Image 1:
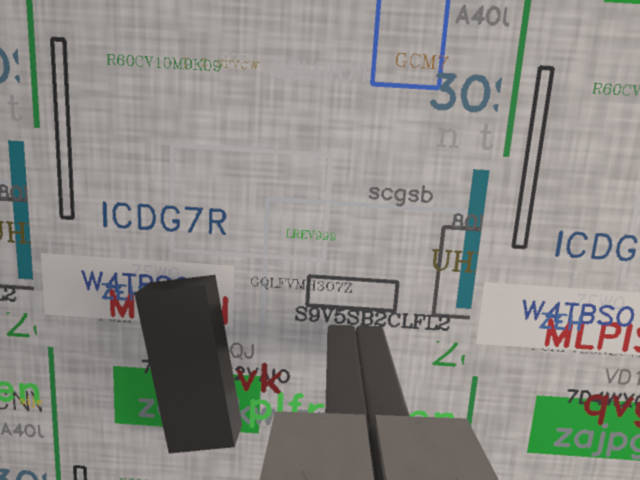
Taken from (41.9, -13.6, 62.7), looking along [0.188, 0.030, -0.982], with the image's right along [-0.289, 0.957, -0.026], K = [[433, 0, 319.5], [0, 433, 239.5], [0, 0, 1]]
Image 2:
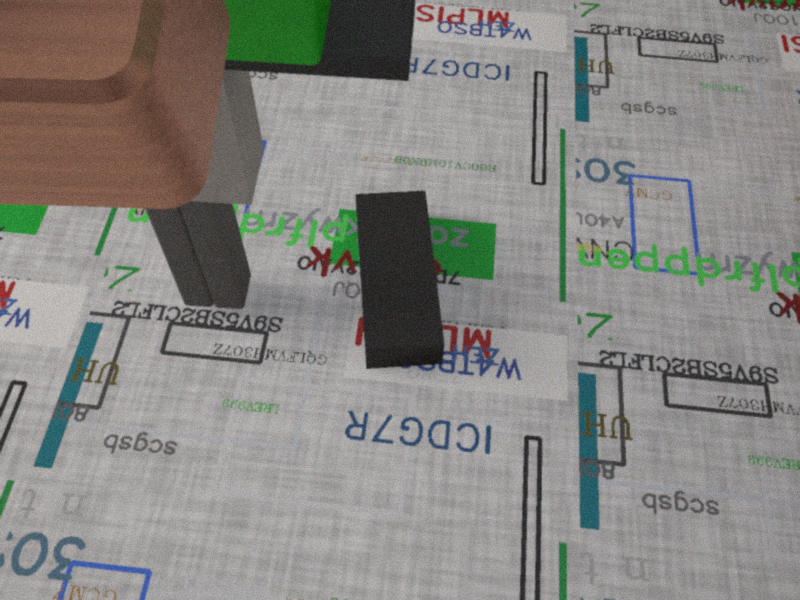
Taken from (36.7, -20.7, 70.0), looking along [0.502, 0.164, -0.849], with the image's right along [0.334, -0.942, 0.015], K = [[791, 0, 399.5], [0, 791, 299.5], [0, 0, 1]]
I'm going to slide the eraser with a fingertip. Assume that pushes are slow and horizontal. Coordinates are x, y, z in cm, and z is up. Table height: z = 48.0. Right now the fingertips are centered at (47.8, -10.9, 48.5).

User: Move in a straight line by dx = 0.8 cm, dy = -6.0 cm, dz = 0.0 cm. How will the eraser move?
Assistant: It slides, and turns counterclockwise by about 35° (seen from above).
